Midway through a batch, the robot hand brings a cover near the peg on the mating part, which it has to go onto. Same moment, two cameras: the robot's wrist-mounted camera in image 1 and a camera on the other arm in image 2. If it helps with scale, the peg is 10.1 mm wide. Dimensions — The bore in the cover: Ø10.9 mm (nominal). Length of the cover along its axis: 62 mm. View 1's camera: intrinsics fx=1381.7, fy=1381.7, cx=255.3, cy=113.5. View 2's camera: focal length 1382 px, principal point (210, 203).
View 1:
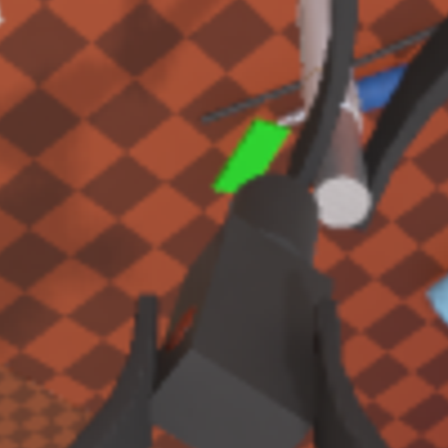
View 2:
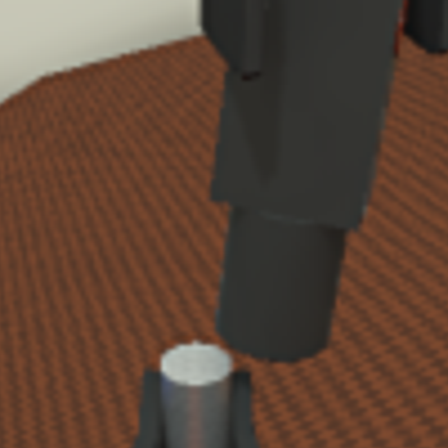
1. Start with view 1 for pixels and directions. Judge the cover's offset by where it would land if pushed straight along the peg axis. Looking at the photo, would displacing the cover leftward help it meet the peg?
No

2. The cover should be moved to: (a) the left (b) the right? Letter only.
b

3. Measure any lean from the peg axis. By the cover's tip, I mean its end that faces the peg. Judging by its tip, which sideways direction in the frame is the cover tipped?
Right

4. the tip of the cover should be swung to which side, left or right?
left

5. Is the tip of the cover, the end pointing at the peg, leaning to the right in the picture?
Yes
